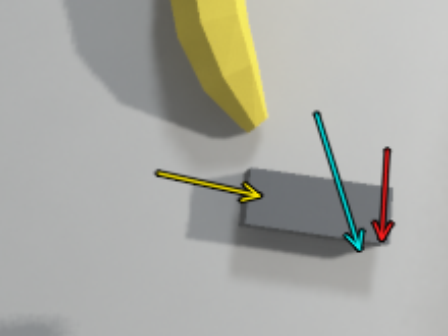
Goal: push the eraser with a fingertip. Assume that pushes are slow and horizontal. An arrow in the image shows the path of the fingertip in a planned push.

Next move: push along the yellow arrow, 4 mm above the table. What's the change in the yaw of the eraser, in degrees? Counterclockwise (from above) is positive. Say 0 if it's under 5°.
0
